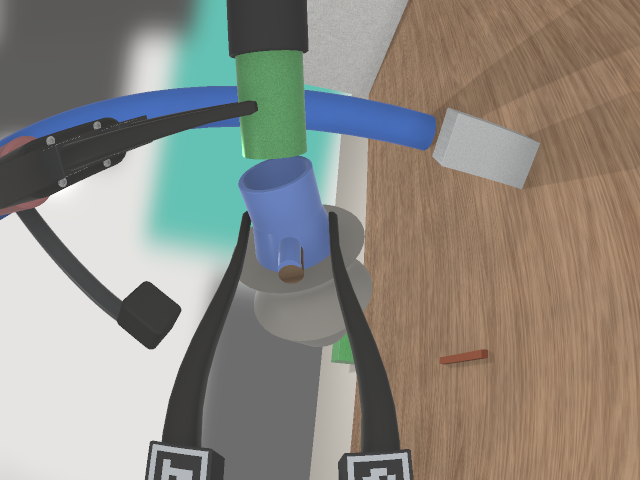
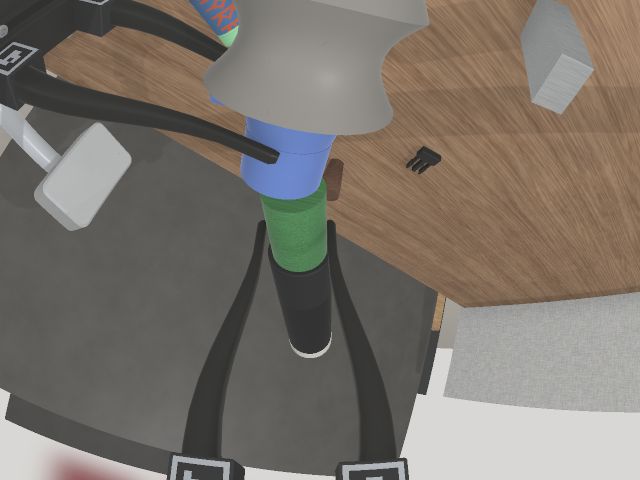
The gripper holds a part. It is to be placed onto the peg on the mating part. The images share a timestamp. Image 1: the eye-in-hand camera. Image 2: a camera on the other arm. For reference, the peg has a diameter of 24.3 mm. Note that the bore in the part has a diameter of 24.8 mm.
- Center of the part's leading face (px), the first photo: [274, 172]
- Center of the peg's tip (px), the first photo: [274, 152]
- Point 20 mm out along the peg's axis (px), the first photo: [278, 202]
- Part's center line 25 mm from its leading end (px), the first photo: [291, 225]
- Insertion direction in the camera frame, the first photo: [-0.04, -0.91, -0.42]
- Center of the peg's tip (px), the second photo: [292, 188]
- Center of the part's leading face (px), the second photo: [280, 173]
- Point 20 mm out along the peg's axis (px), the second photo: [288, 144]
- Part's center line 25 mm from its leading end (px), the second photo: [294, 110]
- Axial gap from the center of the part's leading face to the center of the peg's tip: 7 mm
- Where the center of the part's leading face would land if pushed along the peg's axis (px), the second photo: [282, 187]
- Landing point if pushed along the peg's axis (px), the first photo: [273, 154]

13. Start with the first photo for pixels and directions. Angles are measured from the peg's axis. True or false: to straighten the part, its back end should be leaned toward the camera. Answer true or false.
true

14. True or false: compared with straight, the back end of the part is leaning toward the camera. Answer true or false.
false

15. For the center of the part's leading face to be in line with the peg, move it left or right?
Right

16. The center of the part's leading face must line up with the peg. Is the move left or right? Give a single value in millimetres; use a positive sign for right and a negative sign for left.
1

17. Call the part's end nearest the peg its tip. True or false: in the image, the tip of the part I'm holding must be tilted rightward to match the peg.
True

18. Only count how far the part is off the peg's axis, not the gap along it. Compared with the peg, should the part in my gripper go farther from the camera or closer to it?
It should go farther from the camera.

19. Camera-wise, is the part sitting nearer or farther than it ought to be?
nearer
